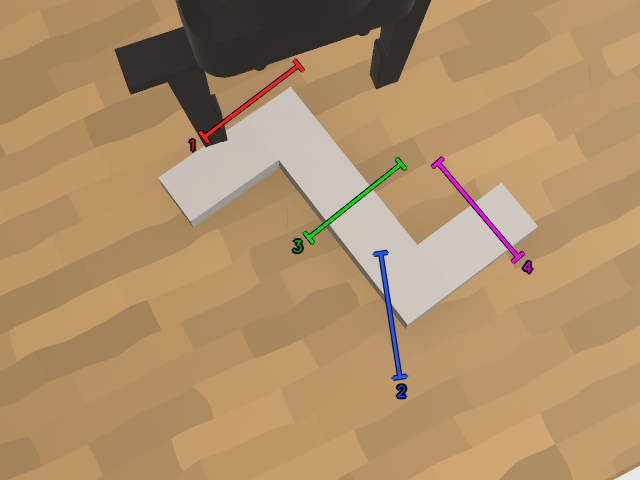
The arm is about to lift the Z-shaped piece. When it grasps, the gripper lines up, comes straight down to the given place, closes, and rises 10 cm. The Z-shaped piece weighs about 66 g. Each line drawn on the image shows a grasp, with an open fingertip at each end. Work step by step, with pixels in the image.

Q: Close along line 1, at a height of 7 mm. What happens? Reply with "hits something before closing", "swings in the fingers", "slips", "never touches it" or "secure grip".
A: Open fingertips: (204, 137) and (298, 65)
Way in: clear.
Between the pads: nothing. They close 2 mm to the side of it.
Answer: never touches it
